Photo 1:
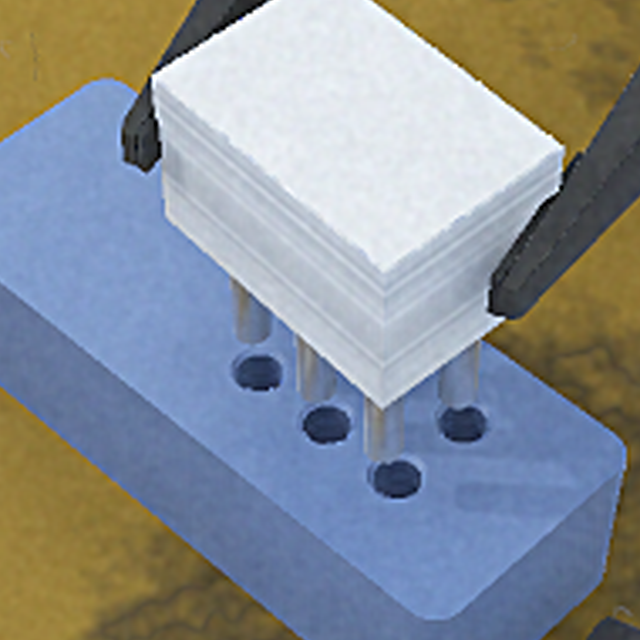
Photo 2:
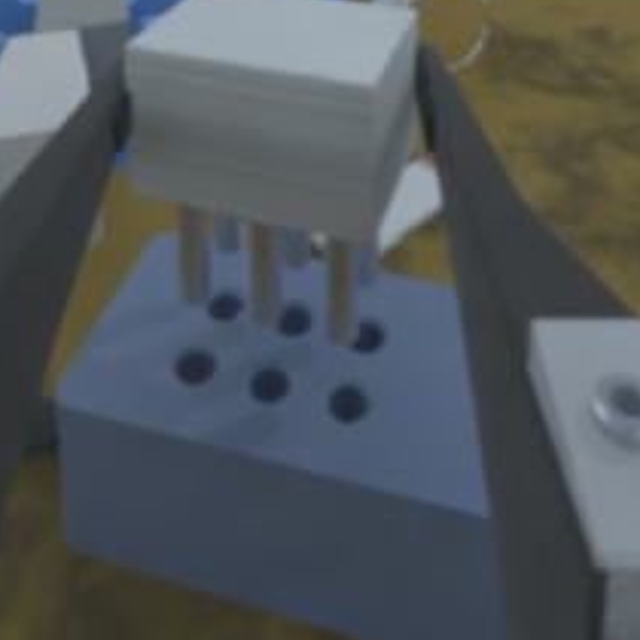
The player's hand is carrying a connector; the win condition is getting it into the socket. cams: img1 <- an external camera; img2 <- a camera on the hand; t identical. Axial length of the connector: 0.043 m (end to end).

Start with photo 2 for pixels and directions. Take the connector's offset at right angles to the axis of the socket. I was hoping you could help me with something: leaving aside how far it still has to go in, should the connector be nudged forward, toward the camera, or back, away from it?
forward
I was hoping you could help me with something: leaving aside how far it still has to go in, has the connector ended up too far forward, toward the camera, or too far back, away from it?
back
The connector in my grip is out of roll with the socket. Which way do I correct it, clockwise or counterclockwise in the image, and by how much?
Counterclockwise, by 4°.
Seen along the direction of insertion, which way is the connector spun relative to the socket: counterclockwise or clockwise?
It's spun clockwise.
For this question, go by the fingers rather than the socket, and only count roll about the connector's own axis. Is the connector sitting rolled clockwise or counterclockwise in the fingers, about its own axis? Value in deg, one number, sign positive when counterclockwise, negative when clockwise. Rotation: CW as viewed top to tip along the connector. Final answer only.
-19
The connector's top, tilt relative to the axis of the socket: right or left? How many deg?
0 deg
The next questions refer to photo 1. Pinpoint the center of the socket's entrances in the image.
(360, 394)
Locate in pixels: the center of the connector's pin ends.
(353, 360)
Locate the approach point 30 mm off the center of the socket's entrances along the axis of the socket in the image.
(365, 230)
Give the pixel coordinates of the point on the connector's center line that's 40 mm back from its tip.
(353, 130)
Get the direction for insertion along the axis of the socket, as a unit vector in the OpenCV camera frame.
[0.03, 0.58, 0.81]
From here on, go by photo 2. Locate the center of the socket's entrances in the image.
(282, 348)
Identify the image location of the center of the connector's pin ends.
(281, 285)
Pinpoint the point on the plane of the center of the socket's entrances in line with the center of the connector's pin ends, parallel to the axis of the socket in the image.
(282, 335)
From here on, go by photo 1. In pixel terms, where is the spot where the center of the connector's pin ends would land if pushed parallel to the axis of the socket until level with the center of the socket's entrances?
(352, 408)
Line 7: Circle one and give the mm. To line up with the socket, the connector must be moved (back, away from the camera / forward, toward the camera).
Back, away from the camera, 2.2 mm
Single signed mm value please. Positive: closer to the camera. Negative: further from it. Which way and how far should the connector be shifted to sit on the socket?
-2.2
